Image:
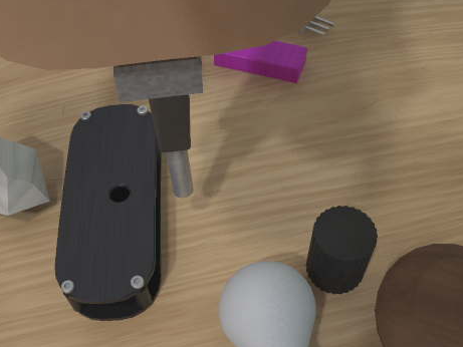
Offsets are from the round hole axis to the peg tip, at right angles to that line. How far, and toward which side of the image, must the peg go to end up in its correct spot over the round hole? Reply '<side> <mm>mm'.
left 21.2mm

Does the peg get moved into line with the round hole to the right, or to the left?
left

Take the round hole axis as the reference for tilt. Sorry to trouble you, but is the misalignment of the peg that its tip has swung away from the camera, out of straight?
No

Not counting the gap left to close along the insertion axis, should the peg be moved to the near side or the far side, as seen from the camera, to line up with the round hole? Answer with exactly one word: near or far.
far

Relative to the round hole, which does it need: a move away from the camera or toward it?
away

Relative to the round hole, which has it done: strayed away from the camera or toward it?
toward
